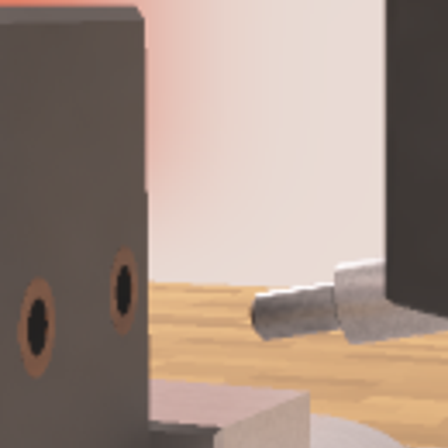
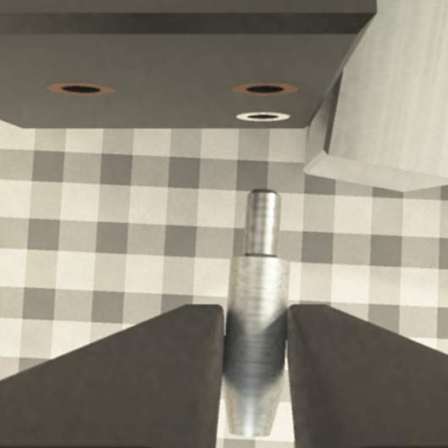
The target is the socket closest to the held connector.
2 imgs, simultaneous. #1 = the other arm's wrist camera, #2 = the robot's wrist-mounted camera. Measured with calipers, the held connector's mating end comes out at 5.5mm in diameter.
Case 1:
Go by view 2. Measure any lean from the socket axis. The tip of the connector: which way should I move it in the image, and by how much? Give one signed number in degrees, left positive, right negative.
3°
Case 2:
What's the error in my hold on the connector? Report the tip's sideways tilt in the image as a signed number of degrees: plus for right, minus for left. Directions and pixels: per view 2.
3°
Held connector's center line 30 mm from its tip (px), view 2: [252, 389]
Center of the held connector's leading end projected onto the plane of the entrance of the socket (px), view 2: [264, 92]
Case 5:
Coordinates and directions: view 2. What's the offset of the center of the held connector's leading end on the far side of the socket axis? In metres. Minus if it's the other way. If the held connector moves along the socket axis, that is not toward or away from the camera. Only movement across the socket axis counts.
0.003
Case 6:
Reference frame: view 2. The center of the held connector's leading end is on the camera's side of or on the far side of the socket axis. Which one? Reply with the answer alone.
Far side
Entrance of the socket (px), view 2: [265, 89]
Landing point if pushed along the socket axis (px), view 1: [123, 313]
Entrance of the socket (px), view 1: [123, 290]
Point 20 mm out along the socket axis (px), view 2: [265, 217]
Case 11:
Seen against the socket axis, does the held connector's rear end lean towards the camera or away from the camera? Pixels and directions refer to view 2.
Towards
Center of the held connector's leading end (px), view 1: [256, 318]
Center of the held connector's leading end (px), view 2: [264, 191]
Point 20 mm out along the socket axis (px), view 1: [291, 295]
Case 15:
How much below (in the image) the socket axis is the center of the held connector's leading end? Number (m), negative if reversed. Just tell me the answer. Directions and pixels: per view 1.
0.003
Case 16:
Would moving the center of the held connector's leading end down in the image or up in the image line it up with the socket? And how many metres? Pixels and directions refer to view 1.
Up, 0.003 m
